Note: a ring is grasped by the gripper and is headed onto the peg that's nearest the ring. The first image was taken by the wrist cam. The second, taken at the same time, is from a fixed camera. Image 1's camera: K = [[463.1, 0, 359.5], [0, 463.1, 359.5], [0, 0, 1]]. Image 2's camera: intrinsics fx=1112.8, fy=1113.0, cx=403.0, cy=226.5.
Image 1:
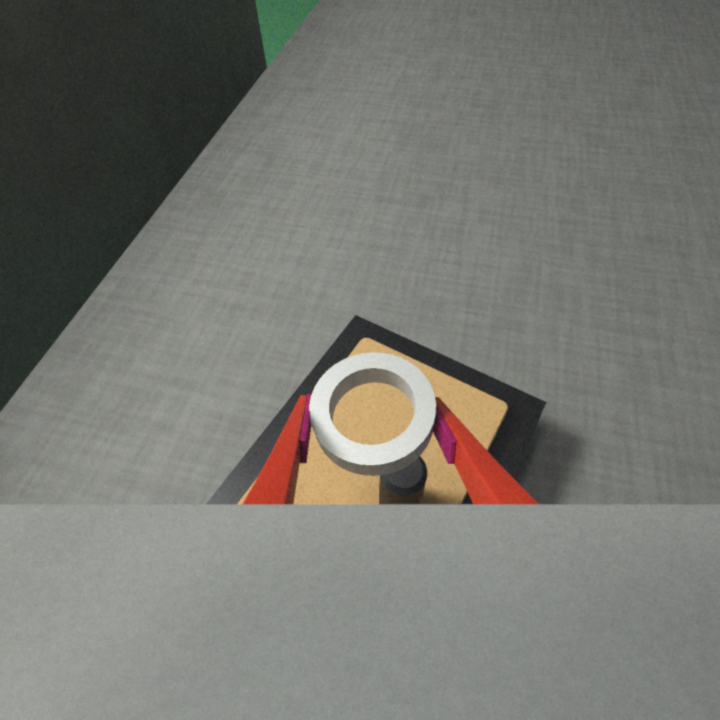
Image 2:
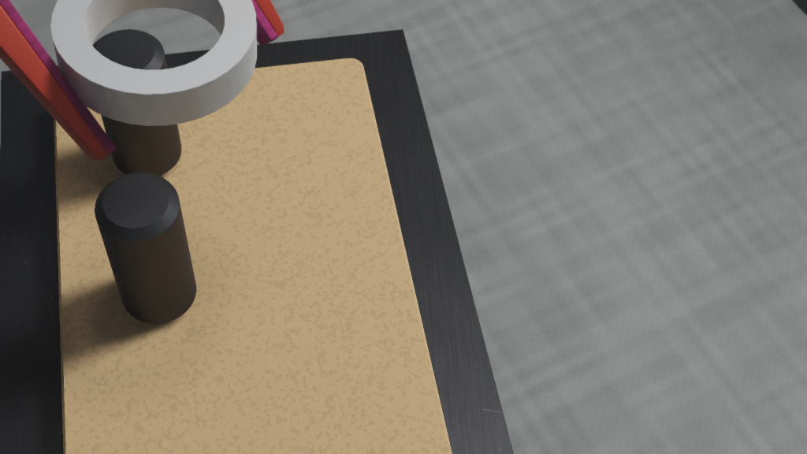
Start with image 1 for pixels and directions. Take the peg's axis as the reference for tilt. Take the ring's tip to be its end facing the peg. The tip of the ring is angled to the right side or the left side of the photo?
It is angled to the right side.
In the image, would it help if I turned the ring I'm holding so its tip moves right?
No
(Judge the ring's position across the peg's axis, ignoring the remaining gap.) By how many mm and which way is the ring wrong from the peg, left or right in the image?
11.4 mm left
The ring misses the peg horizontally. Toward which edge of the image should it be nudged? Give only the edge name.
right
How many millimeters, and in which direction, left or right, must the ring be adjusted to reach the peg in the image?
11.4 mm, right
